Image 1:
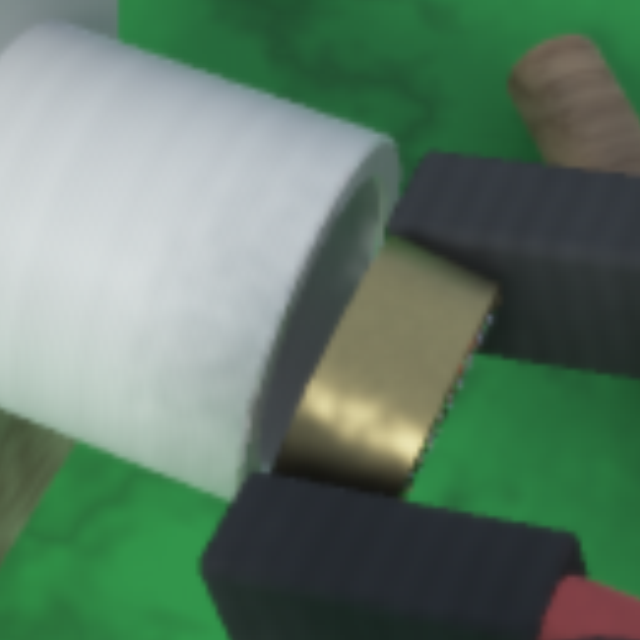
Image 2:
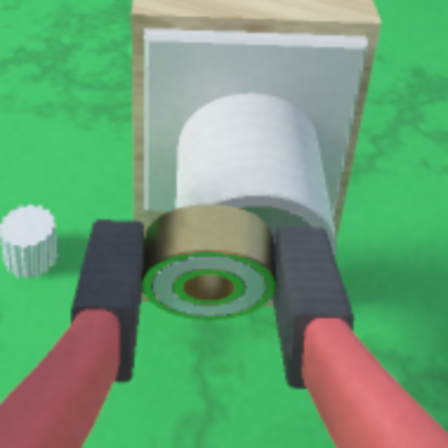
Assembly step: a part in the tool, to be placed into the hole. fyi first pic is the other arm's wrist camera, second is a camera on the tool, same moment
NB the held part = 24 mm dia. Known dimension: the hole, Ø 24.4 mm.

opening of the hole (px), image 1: (325, 325)
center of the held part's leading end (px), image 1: (324, 378)
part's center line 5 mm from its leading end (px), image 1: (385, 407)
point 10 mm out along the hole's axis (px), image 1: (441, 368)
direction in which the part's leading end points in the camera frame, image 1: [-0.89, -0.41, 0.20]
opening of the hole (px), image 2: (255, 252)
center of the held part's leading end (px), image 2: (208, 241)
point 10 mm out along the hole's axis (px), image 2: (258, 295)
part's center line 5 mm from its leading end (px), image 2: (208, 266)
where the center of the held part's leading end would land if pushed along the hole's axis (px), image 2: (208, 226)
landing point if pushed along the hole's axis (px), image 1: (279, 361)
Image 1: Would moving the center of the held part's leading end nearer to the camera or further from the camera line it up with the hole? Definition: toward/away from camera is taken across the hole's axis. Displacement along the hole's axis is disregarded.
further
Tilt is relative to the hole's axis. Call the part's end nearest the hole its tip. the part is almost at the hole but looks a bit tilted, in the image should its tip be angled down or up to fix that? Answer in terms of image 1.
its tip should be angled down.
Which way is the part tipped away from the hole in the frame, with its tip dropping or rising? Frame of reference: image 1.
rising
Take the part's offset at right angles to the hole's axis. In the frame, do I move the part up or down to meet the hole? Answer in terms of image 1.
up
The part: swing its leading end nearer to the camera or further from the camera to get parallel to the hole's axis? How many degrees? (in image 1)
7 degrees further
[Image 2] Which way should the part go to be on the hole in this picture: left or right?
right
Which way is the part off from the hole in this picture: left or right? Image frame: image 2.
left
